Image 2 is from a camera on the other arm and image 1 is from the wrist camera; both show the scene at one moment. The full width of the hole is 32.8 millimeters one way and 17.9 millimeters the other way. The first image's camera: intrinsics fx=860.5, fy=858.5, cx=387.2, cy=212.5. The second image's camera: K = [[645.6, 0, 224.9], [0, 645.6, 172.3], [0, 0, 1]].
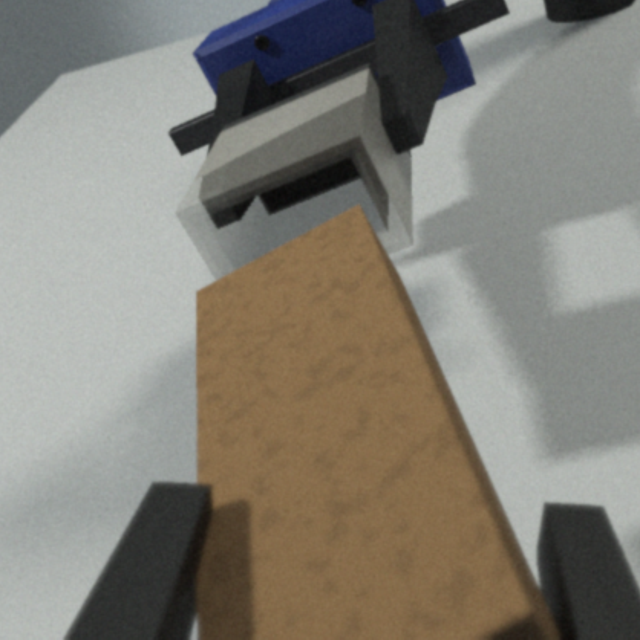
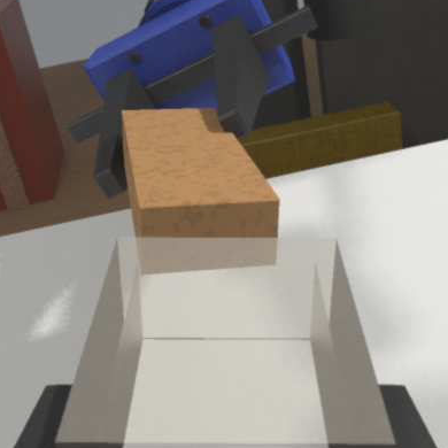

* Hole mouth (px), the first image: (294, 229)
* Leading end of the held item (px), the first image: (300, 283)
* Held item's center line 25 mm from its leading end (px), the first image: (318, 364)
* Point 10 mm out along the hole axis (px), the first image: (288, 252)
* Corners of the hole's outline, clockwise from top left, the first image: (201, 222), (349, 160), (387, 236), (243, 292)
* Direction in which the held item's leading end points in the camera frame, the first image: [-0.20, -0.41, 0.89]
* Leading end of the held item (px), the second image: (210, 237)
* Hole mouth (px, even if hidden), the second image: (226, 294)
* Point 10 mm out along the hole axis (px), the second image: (226, 265)
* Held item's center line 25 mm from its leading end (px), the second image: (194, 196)
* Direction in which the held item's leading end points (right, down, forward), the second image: [0.19, 0.34, -0.92]
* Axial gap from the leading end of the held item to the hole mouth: 22.9 mm
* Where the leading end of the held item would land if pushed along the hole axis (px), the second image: (207, 298)
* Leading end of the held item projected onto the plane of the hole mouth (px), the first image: (313, 226)
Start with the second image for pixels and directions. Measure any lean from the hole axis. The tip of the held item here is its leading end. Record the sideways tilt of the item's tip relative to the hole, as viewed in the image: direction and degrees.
Right, 11°
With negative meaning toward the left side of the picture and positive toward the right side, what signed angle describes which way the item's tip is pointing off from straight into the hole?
+11°
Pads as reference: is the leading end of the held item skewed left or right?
Right
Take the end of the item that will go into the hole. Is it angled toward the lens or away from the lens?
Toward the lens
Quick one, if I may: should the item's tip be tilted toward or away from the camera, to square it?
Away
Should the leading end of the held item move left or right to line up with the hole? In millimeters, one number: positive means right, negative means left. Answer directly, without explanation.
3.7
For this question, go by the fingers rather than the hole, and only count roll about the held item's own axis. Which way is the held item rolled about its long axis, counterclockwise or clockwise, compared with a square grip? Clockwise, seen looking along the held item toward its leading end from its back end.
Counterclockwise
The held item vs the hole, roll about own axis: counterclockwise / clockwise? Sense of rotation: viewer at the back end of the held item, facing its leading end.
Counterclockwise
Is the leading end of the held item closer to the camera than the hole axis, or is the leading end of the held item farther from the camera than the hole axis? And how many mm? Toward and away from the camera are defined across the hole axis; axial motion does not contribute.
1.0 mm farther
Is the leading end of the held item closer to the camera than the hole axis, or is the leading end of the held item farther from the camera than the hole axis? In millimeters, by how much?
1.0 mm farther
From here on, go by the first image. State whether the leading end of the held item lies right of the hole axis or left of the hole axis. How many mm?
3.5 mm right
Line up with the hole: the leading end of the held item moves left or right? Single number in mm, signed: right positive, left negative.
-3.5
